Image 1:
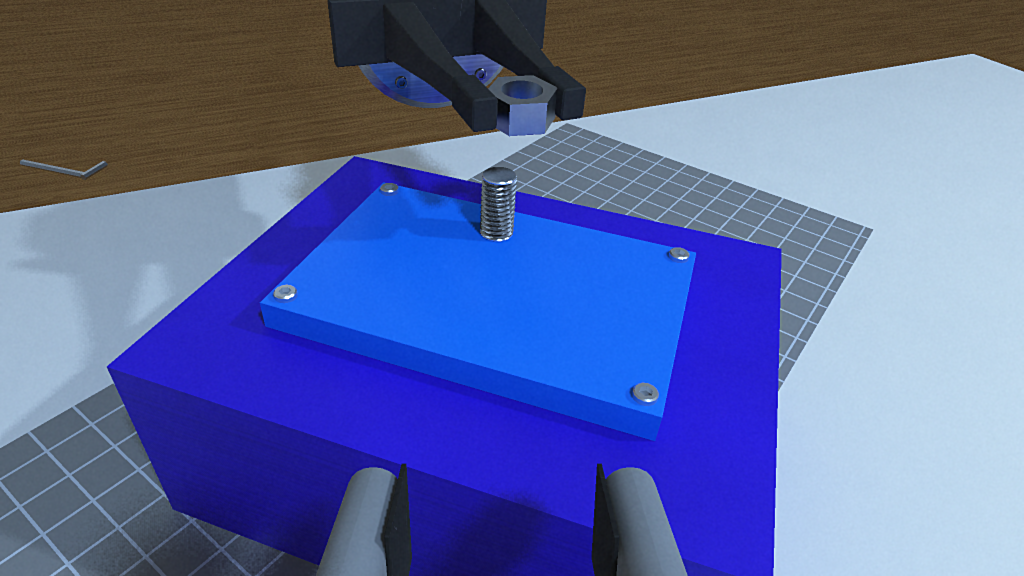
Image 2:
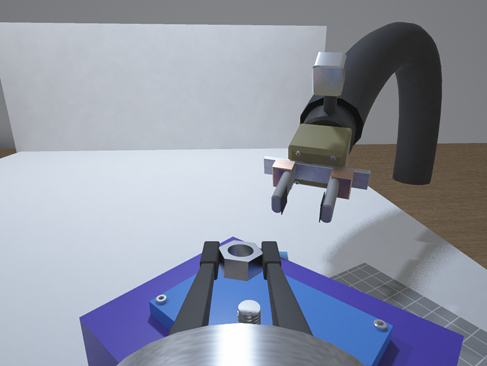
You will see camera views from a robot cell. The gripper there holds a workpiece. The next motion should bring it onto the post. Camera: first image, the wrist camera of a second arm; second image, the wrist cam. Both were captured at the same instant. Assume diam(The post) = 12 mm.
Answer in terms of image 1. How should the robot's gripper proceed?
Swing the workpiece's top 3° further from the camera, pivoting on its bottom. Move the workpiece 5.7 mm to the left and 1.1 mm further from the camera. Then guide it straight on.
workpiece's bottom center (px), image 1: (520, 120)
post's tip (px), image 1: (499, 174)
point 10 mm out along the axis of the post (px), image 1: (500, 146)
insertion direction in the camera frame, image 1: [-0.05, 0.78, 0.63]
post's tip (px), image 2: (249, 307)
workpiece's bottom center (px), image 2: (239, 269)
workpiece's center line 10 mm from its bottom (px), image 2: (240, 250)
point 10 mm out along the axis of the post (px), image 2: (249, 290)
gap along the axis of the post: 19.8 mm
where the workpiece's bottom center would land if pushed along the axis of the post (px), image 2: (239, 302)
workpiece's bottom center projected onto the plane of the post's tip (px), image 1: (516, 177)

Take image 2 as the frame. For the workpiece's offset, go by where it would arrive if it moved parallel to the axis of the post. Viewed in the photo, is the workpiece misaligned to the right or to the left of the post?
Left

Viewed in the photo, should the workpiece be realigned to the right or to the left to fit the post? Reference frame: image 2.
Right
